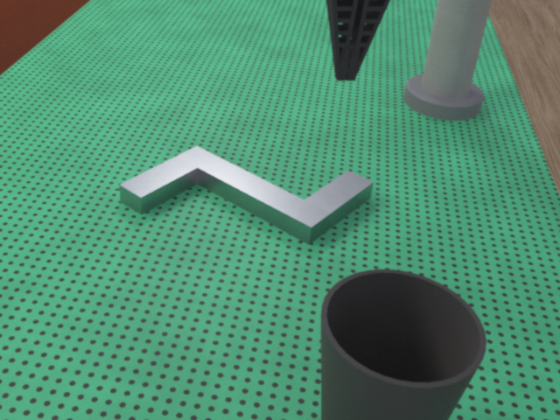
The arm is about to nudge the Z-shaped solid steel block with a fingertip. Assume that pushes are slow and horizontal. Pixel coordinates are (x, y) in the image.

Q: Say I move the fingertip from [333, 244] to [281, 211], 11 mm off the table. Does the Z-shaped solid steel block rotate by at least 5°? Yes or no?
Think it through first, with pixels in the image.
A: In the image, it goes mostly left.
The center of mass is at [248, 191].
The push's line passes through the center of mass.
Pushing left, through the center of mass, slides it with almost no turn.
Answer: No
